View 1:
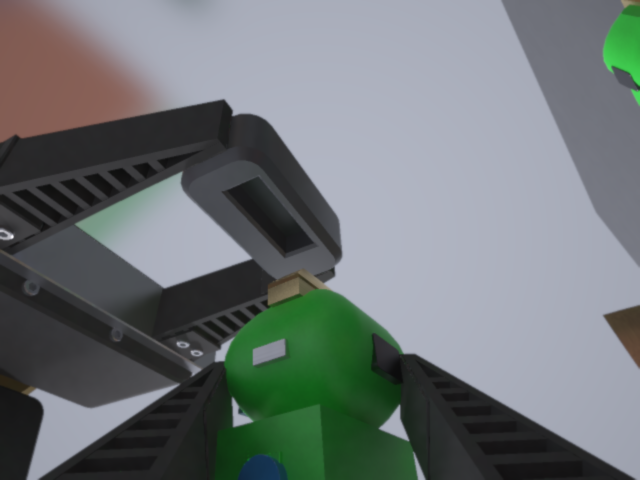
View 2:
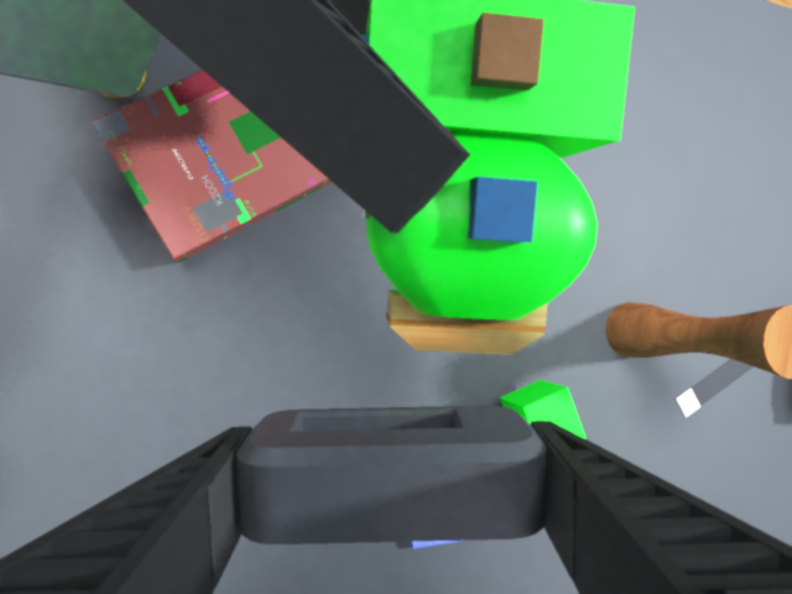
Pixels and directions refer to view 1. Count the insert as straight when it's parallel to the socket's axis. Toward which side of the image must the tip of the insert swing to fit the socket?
Right
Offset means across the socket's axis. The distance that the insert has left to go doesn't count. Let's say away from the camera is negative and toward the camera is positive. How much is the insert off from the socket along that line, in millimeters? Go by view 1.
-13.0 mm
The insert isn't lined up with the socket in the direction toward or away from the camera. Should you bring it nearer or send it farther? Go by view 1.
Nearer
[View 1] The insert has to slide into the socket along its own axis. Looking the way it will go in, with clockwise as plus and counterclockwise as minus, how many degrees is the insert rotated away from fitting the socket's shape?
-5°
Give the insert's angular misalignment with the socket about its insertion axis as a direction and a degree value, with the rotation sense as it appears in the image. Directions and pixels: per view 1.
anticlockwise 5 deg
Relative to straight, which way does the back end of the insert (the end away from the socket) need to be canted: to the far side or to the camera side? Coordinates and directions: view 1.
Camera side
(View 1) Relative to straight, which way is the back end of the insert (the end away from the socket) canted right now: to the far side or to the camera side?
Far side
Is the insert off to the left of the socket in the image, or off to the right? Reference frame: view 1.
It's off to the right.
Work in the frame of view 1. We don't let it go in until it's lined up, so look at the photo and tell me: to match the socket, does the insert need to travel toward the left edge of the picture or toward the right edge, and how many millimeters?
Toward the left edge, 11.1 mm
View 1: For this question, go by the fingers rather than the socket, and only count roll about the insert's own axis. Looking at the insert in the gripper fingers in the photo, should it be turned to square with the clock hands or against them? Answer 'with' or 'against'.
with
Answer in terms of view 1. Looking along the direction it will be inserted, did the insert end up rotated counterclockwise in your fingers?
Yes
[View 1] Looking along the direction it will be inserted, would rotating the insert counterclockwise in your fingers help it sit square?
No
